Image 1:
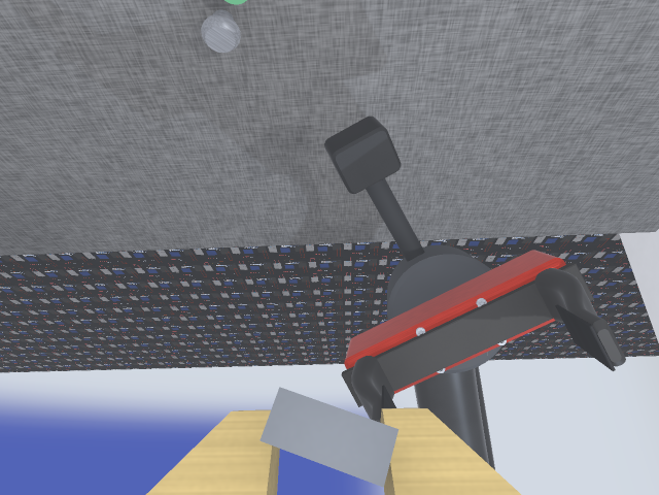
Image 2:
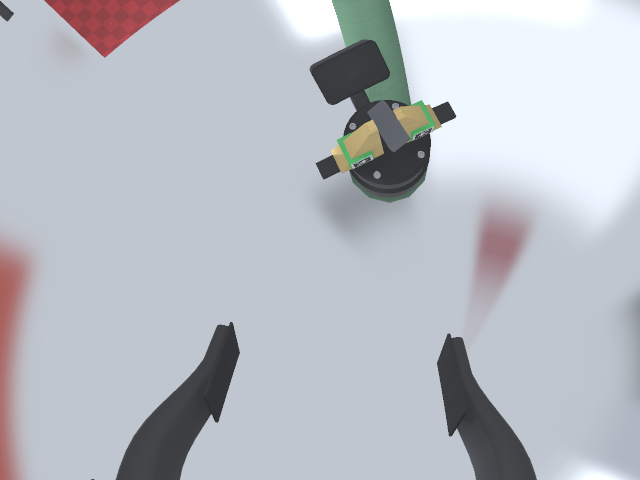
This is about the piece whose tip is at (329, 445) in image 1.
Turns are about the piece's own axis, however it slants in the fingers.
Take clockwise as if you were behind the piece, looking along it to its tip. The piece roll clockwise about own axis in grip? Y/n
yes
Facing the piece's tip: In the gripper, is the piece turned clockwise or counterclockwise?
counterclockwise
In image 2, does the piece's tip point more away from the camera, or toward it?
toward
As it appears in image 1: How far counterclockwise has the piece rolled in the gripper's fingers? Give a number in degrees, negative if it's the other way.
-20
